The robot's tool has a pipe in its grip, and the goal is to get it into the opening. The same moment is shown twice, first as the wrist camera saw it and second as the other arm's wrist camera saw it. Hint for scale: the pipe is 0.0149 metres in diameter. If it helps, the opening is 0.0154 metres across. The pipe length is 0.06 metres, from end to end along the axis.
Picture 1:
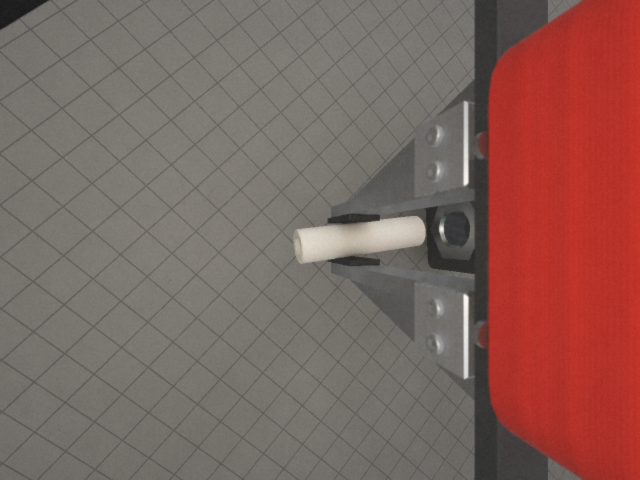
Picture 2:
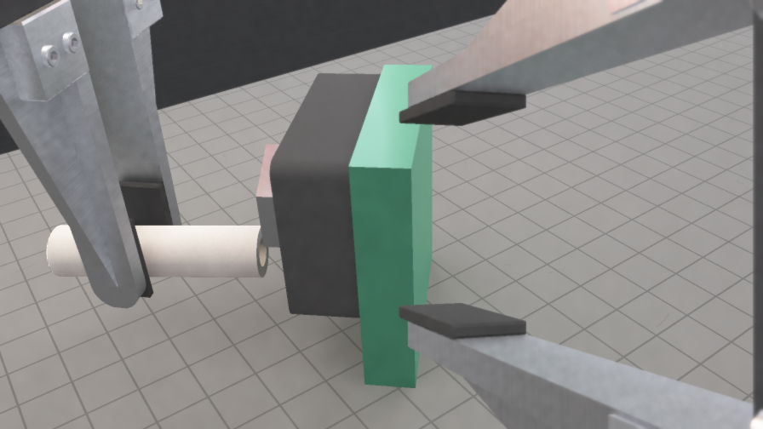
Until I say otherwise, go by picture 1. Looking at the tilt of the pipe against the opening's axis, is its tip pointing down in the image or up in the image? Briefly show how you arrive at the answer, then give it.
Tip at (415, 230)
50 mm back along its center line: (320, 243)
If it were straight, that would be at (319, 235)
The difference has a component of 8.5 px down in the image
At about 2.28 px/mm, that's 8.5 / 2.28 = 3.7 mm
Its tail end leans asin(3.7 / 50) = 4° that way, so its tip points up in the image
=> Up

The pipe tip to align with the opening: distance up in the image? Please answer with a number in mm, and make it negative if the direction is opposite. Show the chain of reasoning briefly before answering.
Tip at (415, 230), opening at (453, 228)
Gap along the axis ≈ 5.5 mm
Pushed straight in, it lands at (425, 230)
Its miss has a component of 0.4 px down in the image
Scale that way ≈ 2.14 px/mm
Offset = 0.4 / 2.14 = 0.2 mm
=> +0.2

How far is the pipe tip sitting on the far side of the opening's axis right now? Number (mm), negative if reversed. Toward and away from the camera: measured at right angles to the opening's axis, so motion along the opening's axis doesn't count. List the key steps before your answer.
Picture 1: tip at (415, 230), opening at (453, 228)
Picture 2: tip at (262, 251), opening at (273, 194)
Let g be the gap along the axis, d the offset away from picture 1's camera, and s the offset downward in picture 1
s ≈ 0.2 mm
In picture 1 it looks 17.1 mm out along the axis: 0.73 g + 0.68 d = 17.1
In picture 2 it looks 2.4 mm out along the axis: 0.96 g - 0.15 d + 0.24 s = 2.4
Solving: g = 5.5 mm, d = 19.3 mm
=> +19.3
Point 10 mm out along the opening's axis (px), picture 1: (434, 229)
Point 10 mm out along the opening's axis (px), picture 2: (237, 193)
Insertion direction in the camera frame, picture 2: [0.99, 0.04, -0.13]
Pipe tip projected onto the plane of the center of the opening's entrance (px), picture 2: (281, 252)

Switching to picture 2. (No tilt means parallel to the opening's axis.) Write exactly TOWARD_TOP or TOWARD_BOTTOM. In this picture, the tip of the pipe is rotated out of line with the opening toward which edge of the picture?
TOWARD_TOP

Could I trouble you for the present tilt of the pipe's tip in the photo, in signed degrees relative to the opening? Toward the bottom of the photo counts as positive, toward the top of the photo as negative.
-2°
